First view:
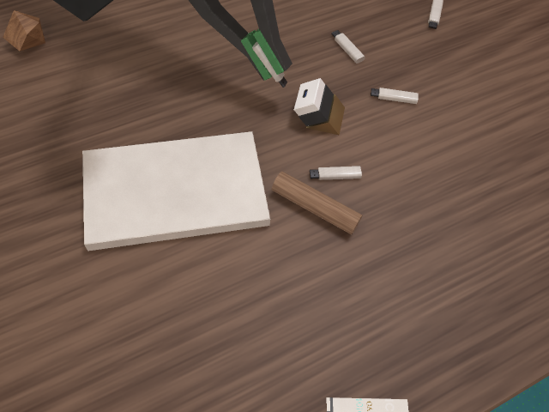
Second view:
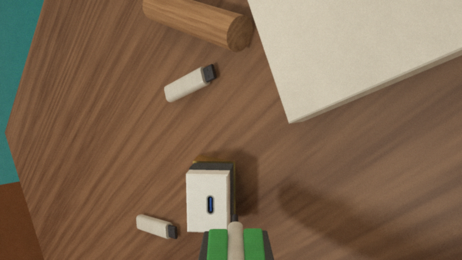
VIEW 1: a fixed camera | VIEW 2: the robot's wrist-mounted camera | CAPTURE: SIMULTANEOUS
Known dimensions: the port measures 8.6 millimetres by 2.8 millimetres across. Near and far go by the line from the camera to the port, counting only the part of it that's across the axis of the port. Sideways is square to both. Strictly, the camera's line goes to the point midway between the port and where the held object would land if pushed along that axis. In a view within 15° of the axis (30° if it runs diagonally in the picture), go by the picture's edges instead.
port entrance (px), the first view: [305, 93]
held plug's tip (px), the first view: [285, 84]
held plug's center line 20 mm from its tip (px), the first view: [271, 65]
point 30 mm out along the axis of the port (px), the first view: [285, 68]
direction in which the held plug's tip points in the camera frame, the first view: [0.57, 0.68, 0.47]
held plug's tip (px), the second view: [235, 221]
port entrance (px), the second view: [210, 204]
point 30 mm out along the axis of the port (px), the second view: [198, 230]
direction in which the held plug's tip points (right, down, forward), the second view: [0.00, -0.34, 0.94]
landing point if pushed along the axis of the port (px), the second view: [237, 211]
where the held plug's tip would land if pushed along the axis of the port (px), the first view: [293, 94]
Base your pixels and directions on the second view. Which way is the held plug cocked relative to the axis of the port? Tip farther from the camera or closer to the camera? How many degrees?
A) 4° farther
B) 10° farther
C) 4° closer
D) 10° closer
D
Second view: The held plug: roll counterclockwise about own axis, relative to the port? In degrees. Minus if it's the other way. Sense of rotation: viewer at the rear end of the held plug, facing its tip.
0
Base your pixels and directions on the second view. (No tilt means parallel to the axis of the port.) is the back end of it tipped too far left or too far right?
right
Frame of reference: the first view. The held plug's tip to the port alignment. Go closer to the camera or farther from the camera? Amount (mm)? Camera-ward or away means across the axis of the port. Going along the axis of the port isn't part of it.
10.4 mm closer
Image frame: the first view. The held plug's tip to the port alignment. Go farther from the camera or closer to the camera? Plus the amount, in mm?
10.4 mm closer
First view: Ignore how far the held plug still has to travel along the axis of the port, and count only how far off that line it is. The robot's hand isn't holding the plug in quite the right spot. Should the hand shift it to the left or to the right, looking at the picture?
It should shift it to the right.
